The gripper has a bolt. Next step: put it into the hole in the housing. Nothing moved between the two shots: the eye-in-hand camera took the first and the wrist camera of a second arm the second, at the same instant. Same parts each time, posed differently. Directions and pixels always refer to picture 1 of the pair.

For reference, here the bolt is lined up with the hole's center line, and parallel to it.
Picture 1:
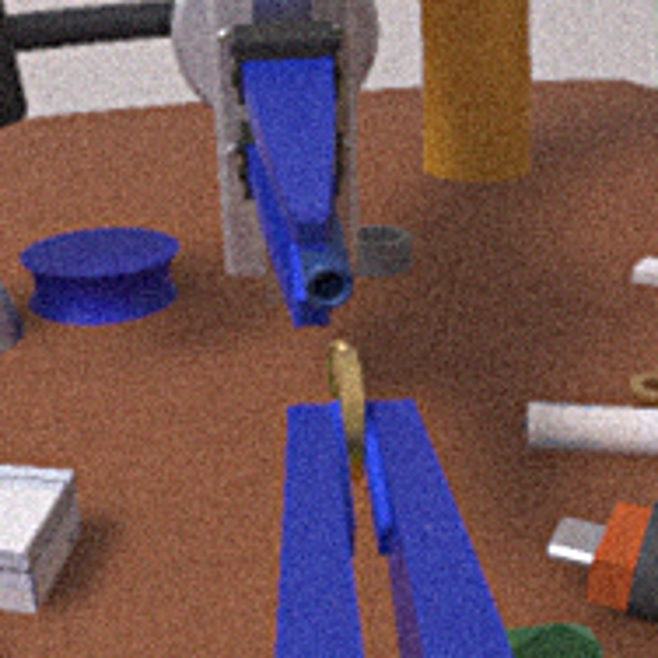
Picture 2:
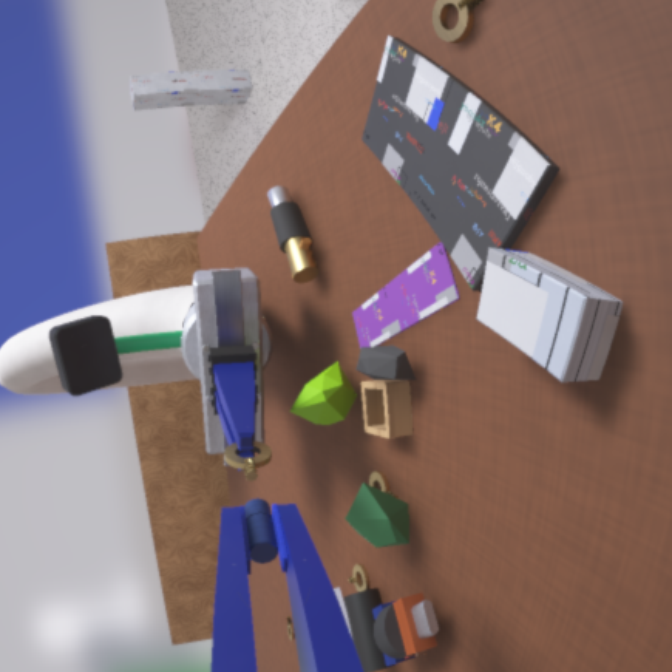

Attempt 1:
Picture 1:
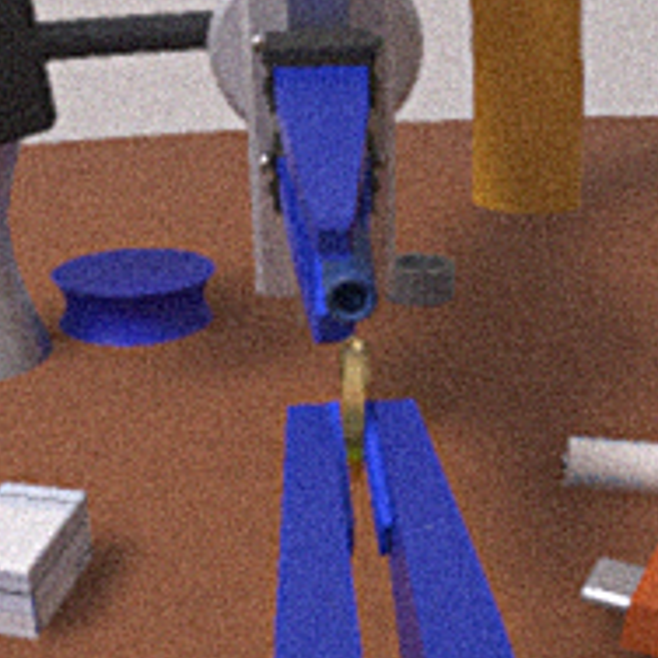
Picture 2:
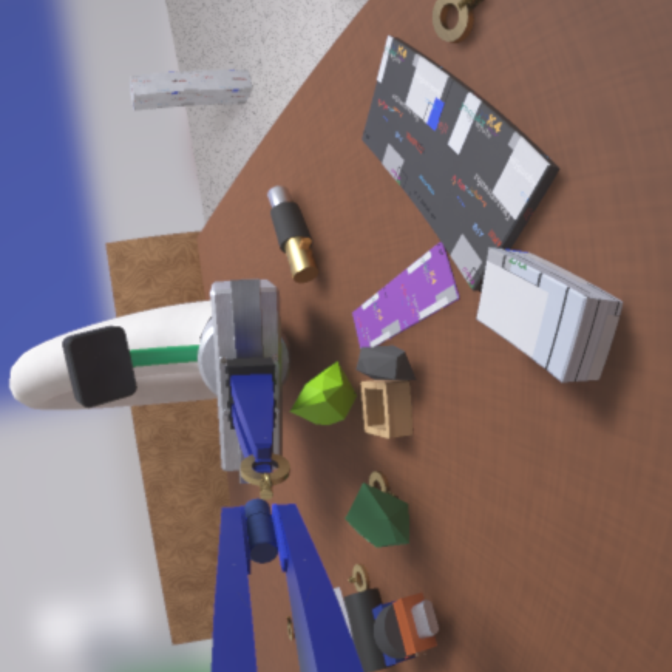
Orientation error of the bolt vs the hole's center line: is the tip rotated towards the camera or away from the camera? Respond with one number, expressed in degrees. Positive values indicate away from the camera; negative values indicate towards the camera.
-4

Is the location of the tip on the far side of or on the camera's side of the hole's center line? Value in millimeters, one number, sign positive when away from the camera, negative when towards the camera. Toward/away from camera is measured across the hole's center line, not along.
4

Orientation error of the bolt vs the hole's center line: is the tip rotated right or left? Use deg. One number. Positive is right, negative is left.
3

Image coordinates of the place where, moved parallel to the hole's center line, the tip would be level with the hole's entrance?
(352, 323)

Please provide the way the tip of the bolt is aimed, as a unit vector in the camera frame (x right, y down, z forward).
[0.16, -0.55, 0.82]

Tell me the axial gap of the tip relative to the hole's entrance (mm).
9

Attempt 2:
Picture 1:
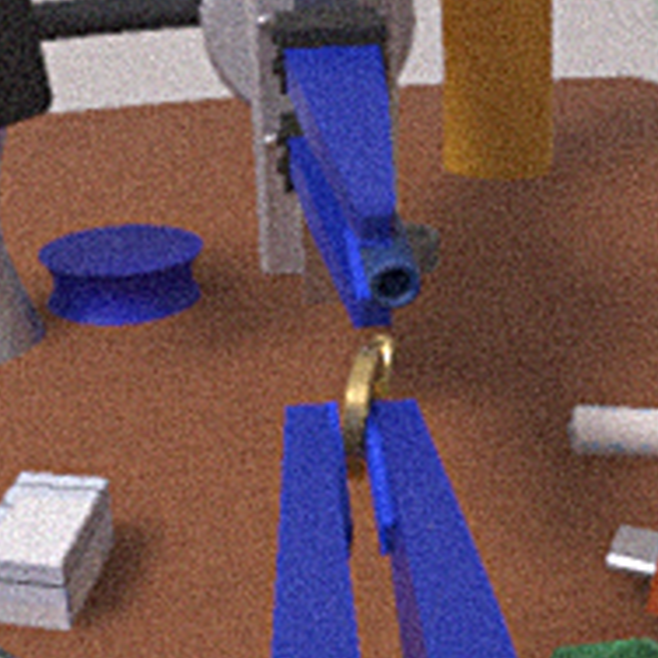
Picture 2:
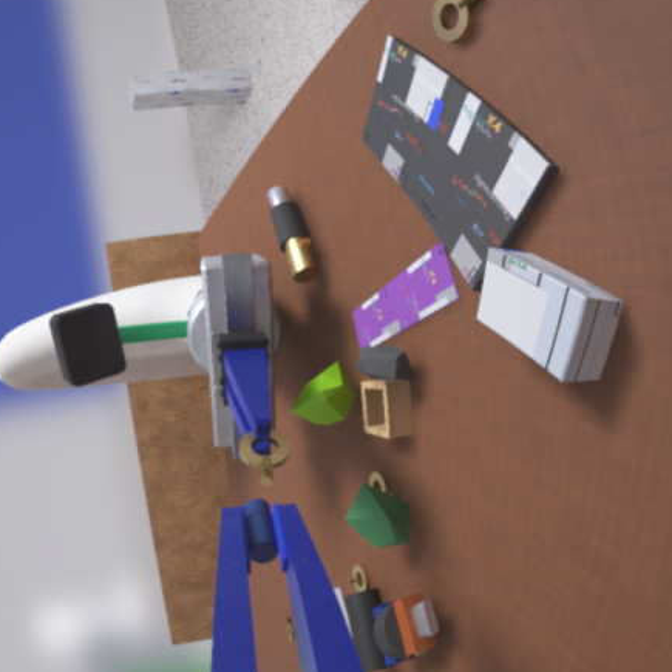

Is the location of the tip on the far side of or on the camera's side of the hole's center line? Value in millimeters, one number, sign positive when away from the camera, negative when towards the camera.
4

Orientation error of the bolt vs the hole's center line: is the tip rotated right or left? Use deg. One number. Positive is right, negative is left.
17

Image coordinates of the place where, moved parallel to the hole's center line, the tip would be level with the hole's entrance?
(376, 312)

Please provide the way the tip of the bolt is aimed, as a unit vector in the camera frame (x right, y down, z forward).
[0.34, -0.55, 0.77]

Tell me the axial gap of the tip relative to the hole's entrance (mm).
12
